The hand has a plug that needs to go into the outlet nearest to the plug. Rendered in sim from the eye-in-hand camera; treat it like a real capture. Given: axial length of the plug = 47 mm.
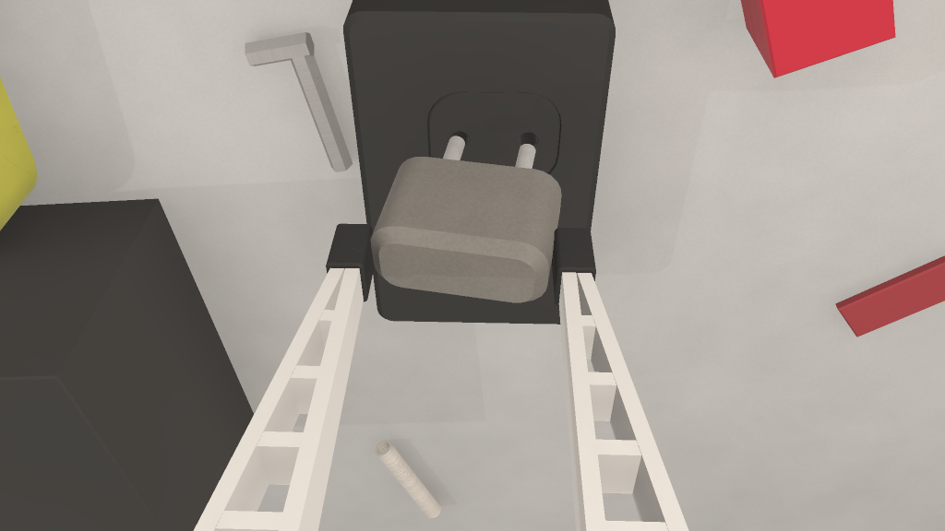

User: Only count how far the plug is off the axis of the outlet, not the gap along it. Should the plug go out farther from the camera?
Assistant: Yes

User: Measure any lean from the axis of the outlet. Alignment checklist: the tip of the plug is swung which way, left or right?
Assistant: right

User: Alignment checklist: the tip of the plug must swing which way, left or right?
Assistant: left

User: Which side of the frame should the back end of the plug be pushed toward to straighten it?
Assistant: Right

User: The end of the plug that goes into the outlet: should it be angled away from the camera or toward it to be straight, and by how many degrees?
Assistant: Away from the camera, 5°
